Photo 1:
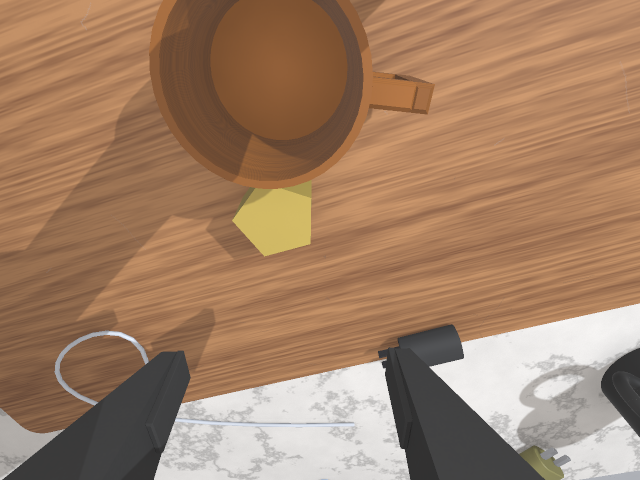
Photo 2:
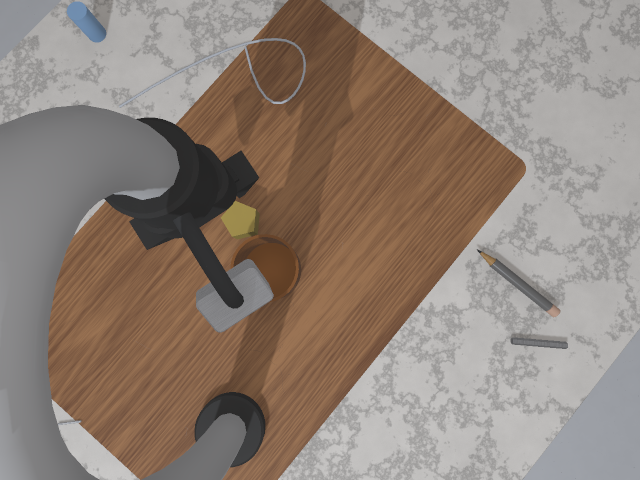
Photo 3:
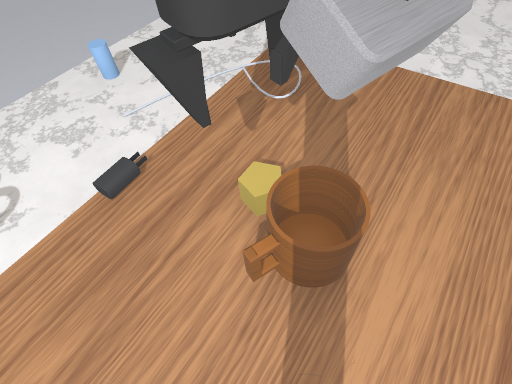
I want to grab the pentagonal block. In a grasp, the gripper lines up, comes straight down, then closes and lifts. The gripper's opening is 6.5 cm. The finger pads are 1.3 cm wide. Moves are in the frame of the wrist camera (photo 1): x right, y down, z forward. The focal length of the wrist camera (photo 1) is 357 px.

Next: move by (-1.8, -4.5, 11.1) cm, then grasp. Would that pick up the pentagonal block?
Yes

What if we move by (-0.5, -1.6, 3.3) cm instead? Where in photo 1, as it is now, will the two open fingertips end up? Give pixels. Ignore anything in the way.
(205, 299) and (360, 297)

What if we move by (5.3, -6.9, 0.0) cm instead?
(349, 152) and (546, 150)

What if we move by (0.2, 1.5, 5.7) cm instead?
(235, 353) and (368, 351)

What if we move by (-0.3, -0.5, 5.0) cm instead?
(221, 315) and (360, 313)
